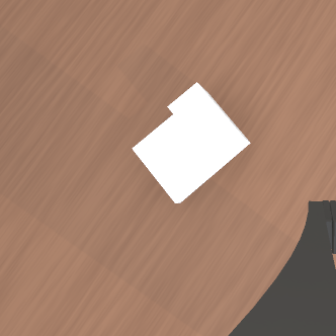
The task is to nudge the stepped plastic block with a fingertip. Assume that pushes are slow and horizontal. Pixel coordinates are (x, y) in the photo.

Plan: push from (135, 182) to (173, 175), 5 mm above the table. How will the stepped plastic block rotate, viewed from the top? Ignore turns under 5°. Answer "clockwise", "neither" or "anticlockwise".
anticlockwise
